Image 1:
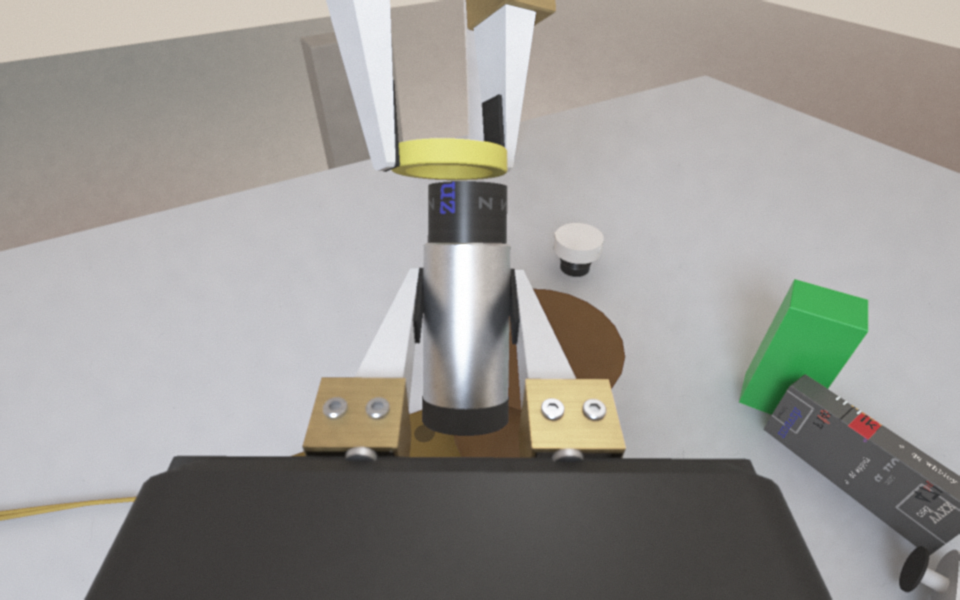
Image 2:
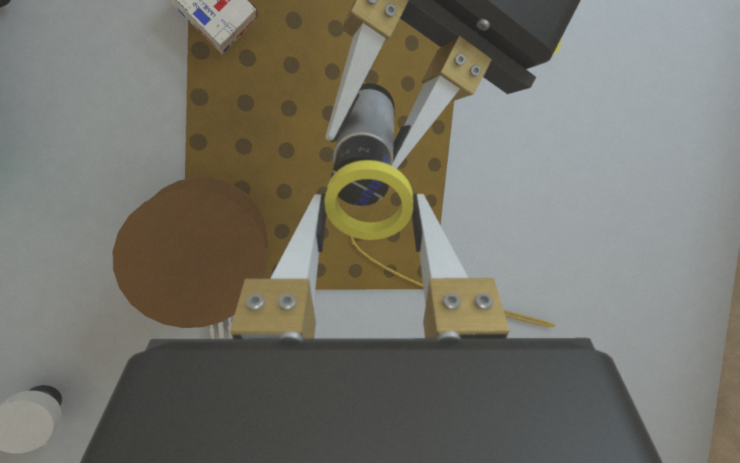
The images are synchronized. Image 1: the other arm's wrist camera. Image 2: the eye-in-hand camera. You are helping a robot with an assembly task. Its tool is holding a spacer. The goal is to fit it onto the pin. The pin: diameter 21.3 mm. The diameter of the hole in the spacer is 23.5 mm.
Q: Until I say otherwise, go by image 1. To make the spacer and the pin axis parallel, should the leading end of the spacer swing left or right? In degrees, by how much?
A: 0 degrees
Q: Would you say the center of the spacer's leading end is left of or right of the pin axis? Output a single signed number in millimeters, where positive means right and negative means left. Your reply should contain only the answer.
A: -5.0
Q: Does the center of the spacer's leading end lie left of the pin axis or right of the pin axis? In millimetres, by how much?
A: Left, 5.0 mm
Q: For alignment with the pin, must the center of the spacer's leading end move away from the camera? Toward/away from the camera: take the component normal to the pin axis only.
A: No
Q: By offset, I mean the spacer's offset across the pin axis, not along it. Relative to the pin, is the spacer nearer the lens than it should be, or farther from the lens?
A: Farther
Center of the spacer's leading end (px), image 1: [449, 172]
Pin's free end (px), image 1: [467, 186]
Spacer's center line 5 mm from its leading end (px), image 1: [449, 153]
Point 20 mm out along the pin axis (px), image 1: [468, 109]
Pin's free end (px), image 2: [360, 182]
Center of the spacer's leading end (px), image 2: [369, 197]
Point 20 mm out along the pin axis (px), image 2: [355, 217]
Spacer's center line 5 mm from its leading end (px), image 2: [368, 205]
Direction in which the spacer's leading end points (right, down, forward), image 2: [0.06, -0.65, 0.76]
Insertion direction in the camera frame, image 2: [0.06, -0.65, 0.76]
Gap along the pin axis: 3.8 mm
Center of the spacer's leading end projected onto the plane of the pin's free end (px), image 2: [370, 191]
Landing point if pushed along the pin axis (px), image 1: [449, 186]
